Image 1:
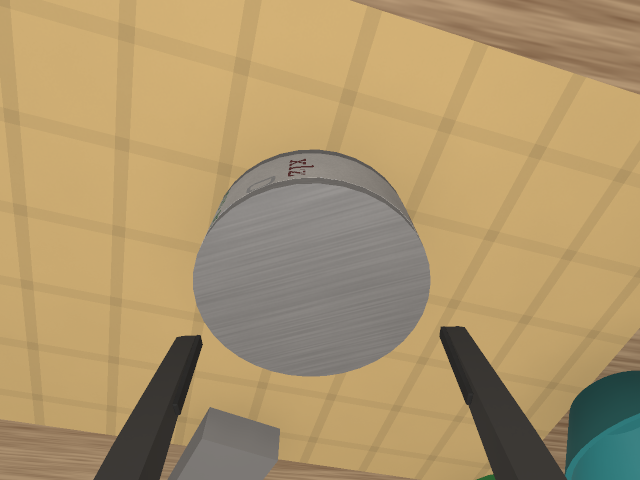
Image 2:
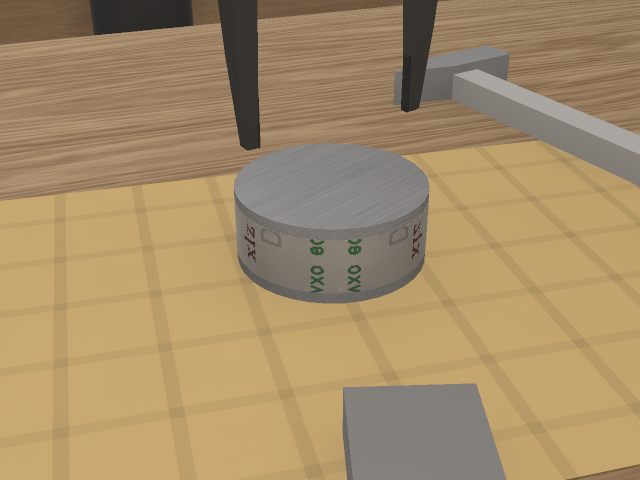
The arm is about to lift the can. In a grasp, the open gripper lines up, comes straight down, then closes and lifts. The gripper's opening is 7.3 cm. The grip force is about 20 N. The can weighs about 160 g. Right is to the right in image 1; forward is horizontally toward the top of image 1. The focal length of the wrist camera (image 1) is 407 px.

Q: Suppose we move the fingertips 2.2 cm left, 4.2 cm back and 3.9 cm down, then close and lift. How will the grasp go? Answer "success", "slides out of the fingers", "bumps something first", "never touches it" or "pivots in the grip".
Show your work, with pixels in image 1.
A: Open fingertips: (185, 349) and (351, 343)
Their height above the table: 2.0 cm
Way in: a finger hits the can at (356, 366).
Answer: bumps something first
